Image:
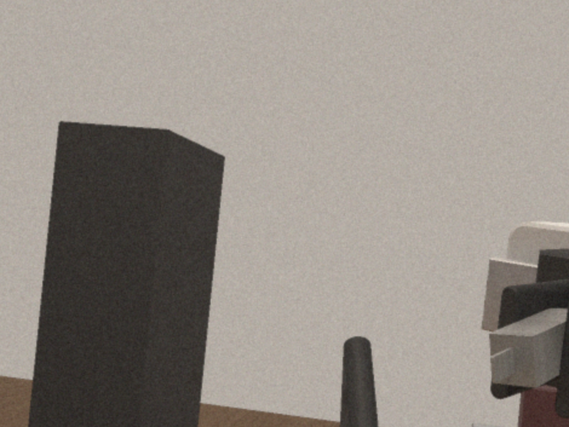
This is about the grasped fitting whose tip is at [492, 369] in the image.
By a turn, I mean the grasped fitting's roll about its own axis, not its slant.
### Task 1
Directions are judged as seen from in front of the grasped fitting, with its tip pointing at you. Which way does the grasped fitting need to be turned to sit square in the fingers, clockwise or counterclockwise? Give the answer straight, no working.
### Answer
Clockwise
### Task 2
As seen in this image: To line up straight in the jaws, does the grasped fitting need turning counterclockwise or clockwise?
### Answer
Clockwise
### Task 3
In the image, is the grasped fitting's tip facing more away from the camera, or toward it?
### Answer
Toward
